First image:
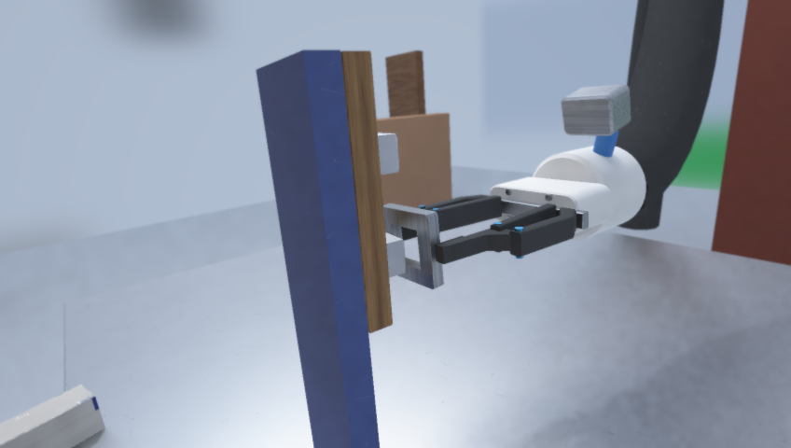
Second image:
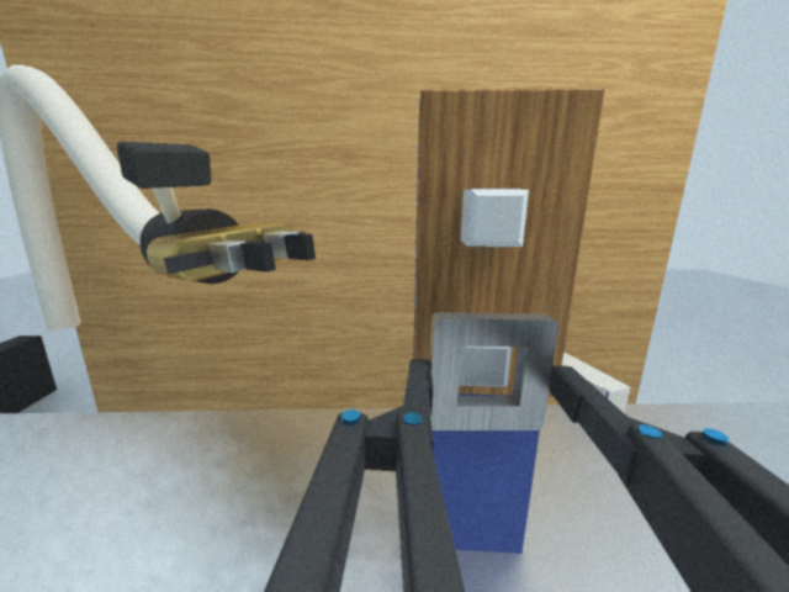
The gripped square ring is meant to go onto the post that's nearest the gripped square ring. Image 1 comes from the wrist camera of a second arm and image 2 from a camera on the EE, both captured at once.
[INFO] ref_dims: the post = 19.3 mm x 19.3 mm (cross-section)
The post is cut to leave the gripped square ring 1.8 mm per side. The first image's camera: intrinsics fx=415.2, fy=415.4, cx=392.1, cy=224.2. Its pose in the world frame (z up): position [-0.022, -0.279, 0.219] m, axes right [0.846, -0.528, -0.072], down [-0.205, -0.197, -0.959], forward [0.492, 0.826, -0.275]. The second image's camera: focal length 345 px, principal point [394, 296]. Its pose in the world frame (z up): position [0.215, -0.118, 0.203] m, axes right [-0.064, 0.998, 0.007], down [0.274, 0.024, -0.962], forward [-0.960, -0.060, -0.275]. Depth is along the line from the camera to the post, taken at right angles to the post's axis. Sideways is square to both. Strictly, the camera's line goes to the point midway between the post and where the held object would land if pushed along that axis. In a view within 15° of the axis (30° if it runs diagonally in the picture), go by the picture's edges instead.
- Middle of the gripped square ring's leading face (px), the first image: [405, 246]
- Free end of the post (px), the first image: [397, 250]
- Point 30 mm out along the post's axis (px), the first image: [439, 239]
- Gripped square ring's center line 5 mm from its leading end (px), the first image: [412, 243]
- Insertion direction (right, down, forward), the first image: [-0.84, 0.21, -0.50]
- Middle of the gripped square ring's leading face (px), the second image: [485, 368]
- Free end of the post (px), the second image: [485, 366]
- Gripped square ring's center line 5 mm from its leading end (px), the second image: [489, 374]
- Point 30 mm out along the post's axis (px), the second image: [505, 413]
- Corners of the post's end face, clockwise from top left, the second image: [466, 347], [507, 349], [503, 385], [464, 383]
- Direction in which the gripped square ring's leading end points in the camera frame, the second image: [-0.04, -0.24, 0.97]
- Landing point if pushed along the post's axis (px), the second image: [482, 362]
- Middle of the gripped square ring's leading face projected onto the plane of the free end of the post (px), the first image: [398, 248]
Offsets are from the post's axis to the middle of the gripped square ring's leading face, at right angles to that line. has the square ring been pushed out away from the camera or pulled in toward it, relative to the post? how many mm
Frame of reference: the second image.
pulled in toward the camera, 2.2 mm
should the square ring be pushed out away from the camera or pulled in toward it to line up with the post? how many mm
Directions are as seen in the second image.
pushed out away from the camera, 2.2 mm
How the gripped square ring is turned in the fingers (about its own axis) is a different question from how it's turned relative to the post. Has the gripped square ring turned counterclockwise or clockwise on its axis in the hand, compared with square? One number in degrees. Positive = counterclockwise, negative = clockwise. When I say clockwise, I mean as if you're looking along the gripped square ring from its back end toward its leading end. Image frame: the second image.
0
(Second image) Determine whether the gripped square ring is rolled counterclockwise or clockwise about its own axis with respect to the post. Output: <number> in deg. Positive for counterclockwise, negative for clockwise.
-1
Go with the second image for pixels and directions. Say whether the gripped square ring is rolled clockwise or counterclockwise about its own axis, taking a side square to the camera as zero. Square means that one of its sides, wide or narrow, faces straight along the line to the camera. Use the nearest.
Clockwise
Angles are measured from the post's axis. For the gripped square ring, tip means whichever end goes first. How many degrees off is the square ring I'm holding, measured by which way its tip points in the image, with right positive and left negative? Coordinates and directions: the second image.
-6°
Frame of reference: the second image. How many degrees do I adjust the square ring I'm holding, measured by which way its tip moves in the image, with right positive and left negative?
6°
